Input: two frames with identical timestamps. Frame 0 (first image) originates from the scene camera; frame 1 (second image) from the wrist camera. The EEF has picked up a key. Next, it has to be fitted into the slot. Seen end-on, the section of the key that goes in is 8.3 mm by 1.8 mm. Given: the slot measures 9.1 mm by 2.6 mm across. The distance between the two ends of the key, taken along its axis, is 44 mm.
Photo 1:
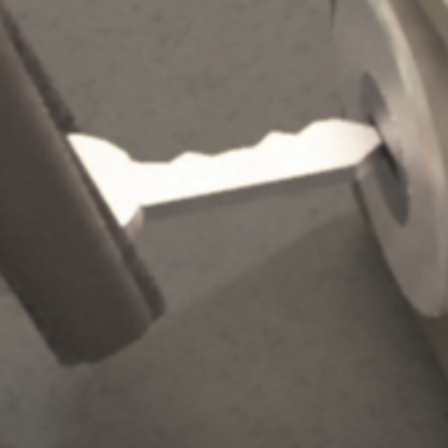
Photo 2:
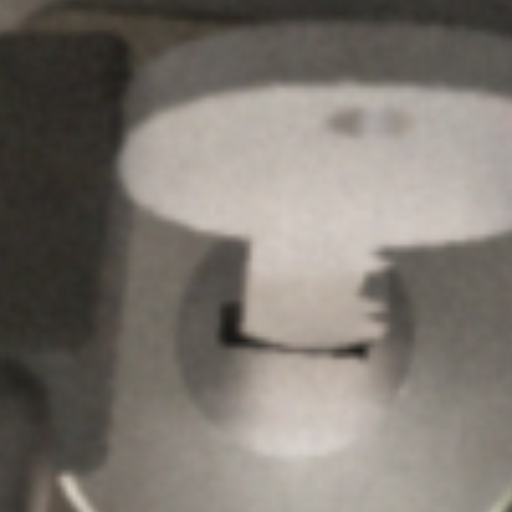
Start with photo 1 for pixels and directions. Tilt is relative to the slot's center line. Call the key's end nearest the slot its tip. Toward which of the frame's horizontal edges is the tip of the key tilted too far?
Toward the bottom edge

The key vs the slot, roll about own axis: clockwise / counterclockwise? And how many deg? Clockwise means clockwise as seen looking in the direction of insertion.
Counterclockwise, 5.0°

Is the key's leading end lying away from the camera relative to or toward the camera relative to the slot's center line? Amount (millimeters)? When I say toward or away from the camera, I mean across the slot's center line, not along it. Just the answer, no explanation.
Away, 1 mm

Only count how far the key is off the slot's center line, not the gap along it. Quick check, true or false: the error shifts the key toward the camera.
False

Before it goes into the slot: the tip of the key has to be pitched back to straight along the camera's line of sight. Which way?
Away from the lens

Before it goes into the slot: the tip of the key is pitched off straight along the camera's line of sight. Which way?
Toward the lens

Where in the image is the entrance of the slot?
(384, 148)

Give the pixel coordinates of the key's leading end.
(378, 143)

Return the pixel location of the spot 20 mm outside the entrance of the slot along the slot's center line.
(169, 201)

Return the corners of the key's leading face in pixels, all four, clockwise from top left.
(374, 128), (381, 141), (382, 158), (376, 145)

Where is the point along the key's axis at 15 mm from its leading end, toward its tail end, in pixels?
(215, 174)

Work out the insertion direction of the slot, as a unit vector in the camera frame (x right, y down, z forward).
[0.95, -0.24, 0.19]

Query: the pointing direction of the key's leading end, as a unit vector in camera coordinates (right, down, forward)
[0.97, -0.19, 0.15]

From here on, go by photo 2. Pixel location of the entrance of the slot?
(294, 331)

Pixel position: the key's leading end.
(310, 331)

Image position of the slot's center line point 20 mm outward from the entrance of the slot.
(293, 219)

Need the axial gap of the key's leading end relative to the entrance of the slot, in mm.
0 mm

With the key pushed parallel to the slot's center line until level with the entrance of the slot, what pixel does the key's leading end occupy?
(310, 333)

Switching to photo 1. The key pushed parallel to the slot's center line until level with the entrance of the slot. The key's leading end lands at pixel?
(381, 142)

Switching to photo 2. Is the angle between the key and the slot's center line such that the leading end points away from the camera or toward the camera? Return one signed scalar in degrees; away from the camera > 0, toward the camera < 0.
+1.2
